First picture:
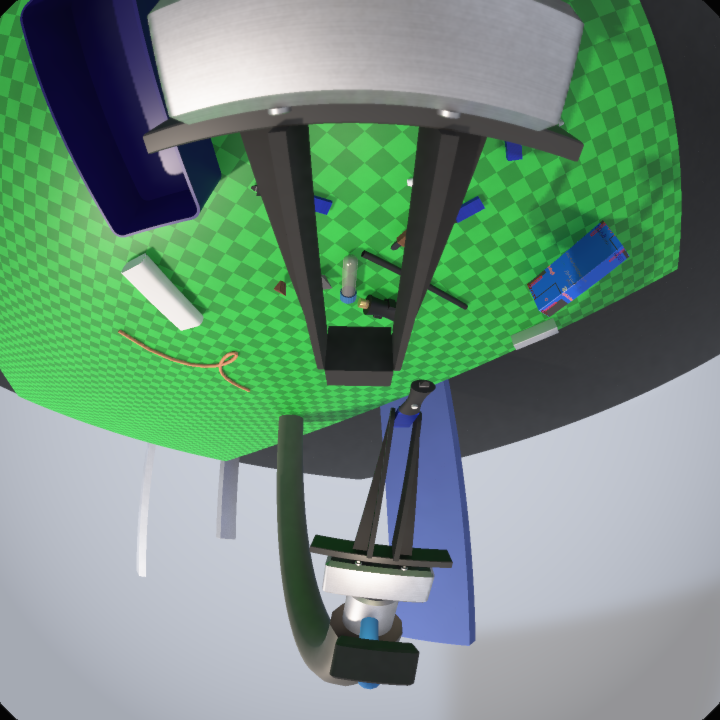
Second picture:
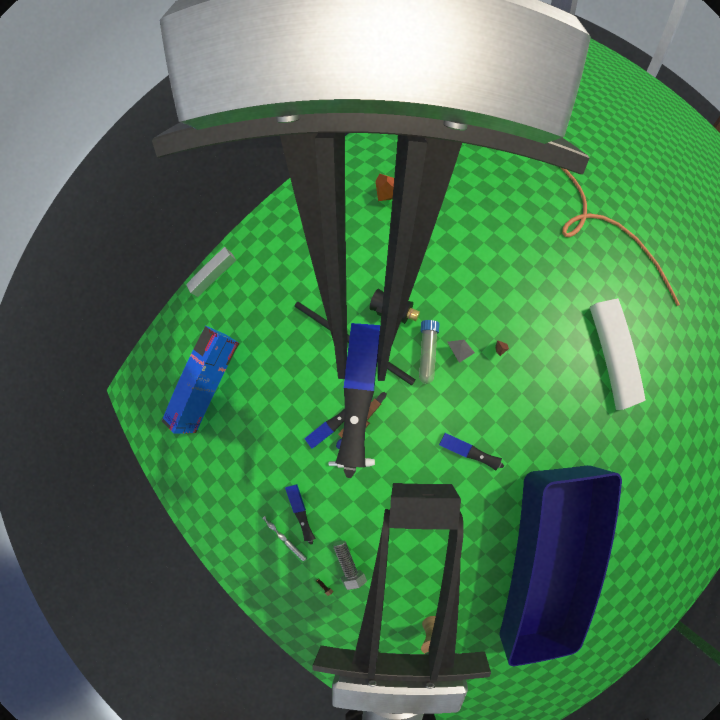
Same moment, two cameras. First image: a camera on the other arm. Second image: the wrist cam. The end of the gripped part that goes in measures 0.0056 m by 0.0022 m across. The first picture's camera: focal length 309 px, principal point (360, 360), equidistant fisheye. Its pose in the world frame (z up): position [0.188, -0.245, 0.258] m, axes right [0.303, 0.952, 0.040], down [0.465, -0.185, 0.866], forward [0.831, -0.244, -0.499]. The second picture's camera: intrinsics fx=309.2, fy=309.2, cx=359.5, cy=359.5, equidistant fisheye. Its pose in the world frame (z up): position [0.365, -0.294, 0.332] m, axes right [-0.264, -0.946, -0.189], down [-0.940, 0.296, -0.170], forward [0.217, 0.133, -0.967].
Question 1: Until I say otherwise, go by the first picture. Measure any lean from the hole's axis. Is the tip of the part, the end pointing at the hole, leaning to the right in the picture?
Yes
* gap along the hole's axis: 6.2 mm
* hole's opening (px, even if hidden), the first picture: (355, 377)
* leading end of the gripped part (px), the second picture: (348, 477)
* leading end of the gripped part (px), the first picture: (426, 381)
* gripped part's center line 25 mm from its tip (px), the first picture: (415, 398)
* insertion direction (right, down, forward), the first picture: [0.01, -0.53, -0.85]
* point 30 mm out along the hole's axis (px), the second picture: (432, 433)
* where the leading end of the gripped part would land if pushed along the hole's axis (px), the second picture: (348, 489)
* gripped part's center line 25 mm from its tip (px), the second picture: (354, 427)
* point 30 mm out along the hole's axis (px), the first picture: (355, 400)
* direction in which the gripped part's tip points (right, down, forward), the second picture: [-0.11, 0.98, -0.15]

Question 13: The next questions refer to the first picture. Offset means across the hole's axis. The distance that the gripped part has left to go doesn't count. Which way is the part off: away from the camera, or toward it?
away

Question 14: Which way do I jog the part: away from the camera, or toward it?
toward

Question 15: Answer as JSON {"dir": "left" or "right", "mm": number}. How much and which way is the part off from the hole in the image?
{"dir": "right", "mm": 37.5}
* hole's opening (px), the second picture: (428, 494)
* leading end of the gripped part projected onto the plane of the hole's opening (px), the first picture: (428, 375)

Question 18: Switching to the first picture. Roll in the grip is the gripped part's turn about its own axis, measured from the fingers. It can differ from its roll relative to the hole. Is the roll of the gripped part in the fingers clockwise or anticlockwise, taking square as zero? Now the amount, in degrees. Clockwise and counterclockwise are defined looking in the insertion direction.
7.2 degrees clockwise
